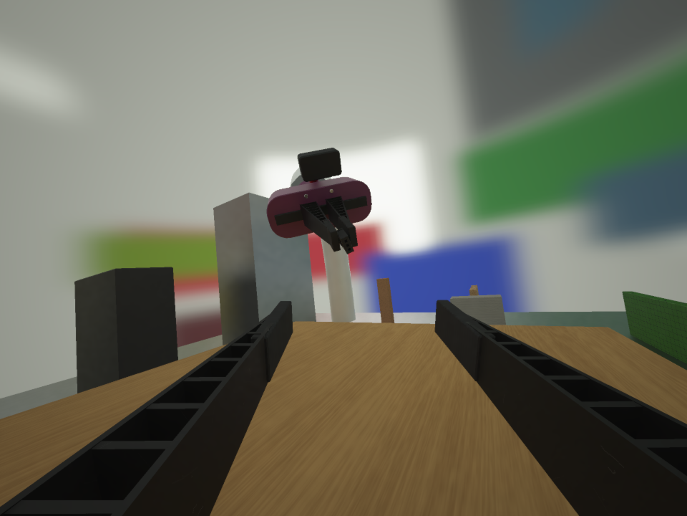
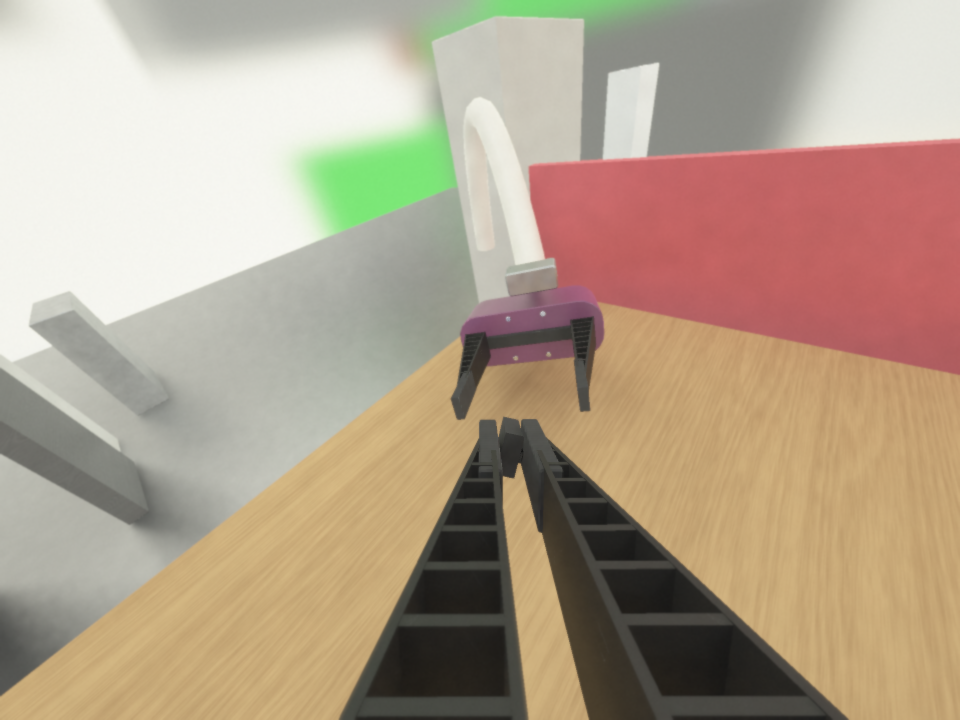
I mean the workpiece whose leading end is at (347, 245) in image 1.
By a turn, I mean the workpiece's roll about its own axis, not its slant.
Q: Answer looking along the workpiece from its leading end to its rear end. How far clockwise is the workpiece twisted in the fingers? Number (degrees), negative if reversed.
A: -13

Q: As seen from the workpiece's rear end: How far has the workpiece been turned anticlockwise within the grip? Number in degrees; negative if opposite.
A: -13

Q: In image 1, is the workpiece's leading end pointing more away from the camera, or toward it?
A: toward

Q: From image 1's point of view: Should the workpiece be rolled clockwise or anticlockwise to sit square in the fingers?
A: clockwise

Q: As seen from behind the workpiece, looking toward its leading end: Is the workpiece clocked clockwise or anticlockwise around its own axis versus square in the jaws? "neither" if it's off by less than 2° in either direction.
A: clockwise
